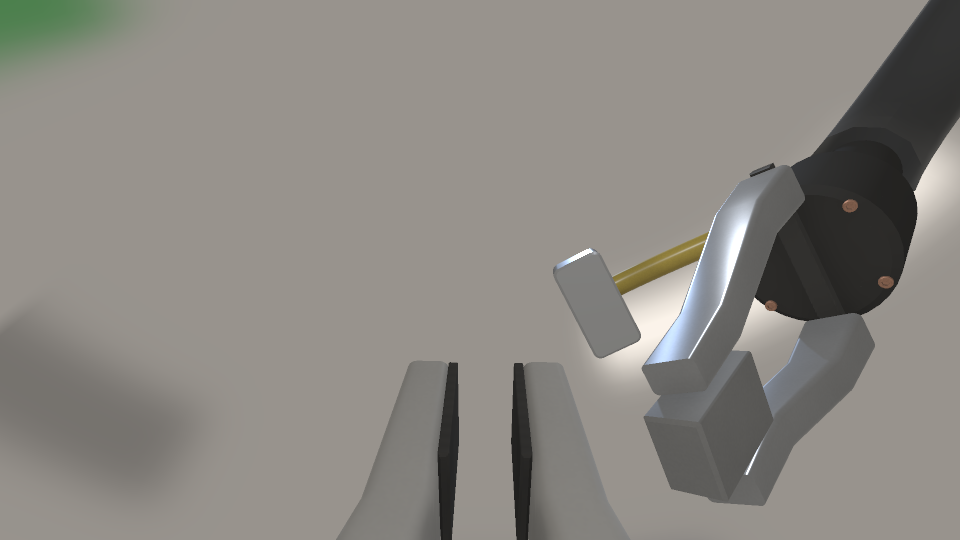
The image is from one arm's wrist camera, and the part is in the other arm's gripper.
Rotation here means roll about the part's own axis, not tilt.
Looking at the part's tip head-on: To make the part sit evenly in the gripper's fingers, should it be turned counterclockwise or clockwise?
Counterclockwise
